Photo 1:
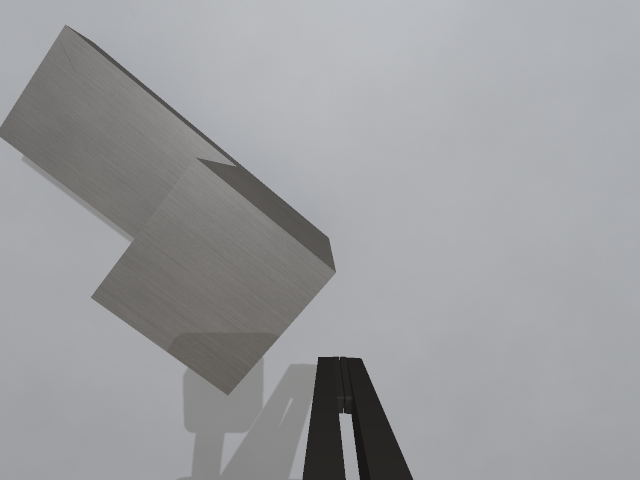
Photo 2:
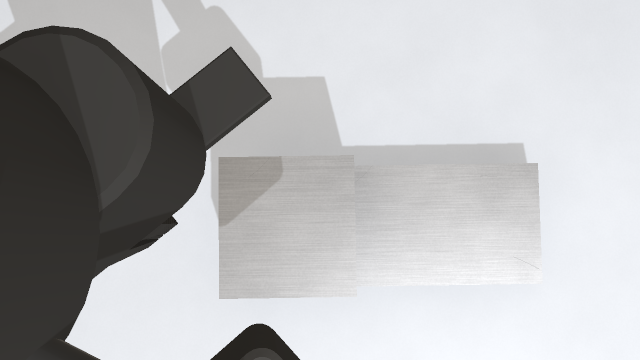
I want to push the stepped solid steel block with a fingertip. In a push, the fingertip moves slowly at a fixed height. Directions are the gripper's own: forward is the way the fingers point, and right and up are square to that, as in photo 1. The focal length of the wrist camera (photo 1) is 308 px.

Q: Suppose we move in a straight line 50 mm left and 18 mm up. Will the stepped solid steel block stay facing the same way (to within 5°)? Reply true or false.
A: false

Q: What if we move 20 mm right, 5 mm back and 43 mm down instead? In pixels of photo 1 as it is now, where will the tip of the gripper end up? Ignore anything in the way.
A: (389, 476)
